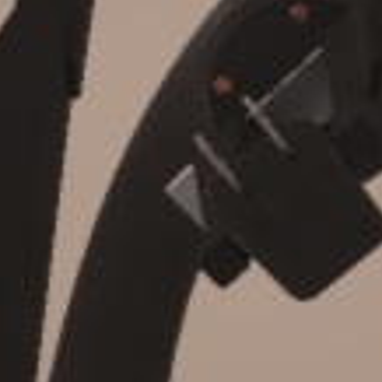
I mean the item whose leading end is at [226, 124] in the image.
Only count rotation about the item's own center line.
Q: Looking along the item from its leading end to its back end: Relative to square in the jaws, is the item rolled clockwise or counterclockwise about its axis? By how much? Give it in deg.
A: 8° counterclockwise
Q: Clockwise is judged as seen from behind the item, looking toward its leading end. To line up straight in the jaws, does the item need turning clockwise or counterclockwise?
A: Counterclockwise
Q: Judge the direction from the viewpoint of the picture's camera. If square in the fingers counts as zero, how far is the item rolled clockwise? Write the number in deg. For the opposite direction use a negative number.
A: -8
